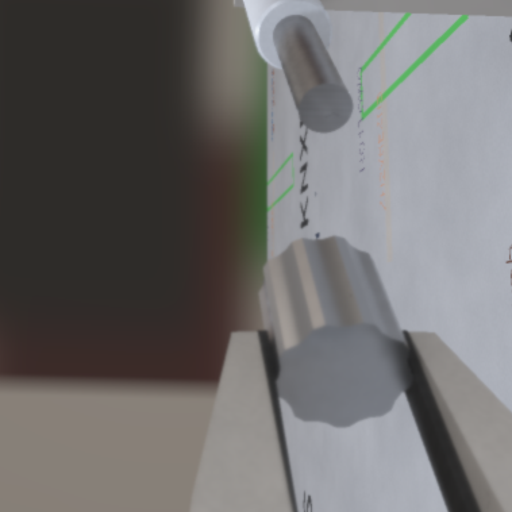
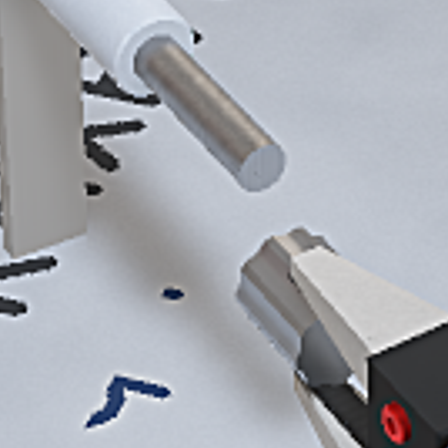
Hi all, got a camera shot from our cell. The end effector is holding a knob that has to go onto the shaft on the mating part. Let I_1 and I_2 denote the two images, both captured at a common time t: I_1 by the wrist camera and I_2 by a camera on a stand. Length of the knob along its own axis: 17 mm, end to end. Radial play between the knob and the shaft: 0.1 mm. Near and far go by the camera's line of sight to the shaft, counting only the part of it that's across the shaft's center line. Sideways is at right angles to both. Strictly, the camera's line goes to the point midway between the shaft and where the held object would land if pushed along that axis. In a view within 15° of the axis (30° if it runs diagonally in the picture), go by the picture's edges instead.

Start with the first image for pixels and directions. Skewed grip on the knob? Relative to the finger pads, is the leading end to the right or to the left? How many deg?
0°

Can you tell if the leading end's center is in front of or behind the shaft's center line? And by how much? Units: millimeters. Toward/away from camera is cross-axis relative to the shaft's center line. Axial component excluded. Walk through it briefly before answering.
The first image: leading end at (317, 283), shaft at (325, 108)
The second image: leading end at (281, 273), shaft at (262, 168)
Let g be the gap along the axis, d the offset away from the first image's camera, and s the offset to the right in the first image
s ≈ -9.2 mm
In the first image it looks 21.1 mm out along the axis: 0.45 g + 0.89 d + 0.07 s = 21.1
In the second image it looks 12.7 mm out along the axis: 0.73 g - 0.12 d + 0.67 s = 12.7
Solving: g = 27.6 mm, d = 10.5 mm
Answer: 10.5 mm behind

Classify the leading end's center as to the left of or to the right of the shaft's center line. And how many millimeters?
9.2 mm left

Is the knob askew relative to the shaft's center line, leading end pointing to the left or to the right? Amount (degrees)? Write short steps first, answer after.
Leading end at (317, 283)
10 mm back along its center line: (331, 333)
If it were straight, that would be at (331, 333)
The difference has a component of 0.0 px to the left
At about 8.23 px/mm, that's 0.0 / 8.23 = 0.0 mm
Its back end leans asin(0.0 / 10) = 0° that way
Answer: 0°

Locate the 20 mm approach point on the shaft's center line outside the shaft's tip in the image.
(352, 169)

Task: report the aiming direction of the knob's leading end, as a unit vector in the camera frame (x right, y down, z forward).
[0.00, -0.45, 0.89]

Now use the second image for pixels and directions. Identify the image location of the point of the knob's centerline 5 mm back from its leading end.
(298, 292)

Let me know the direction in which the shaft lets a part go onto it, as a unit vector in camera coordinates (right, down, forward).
[-0.52, -0.44, 0.73]

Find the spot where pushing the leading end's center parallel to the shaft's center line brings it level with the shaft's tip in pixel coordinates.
(188, 173)

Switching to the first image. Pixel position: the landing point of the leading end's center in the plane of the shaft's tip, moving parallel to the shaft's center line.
(289, 180)
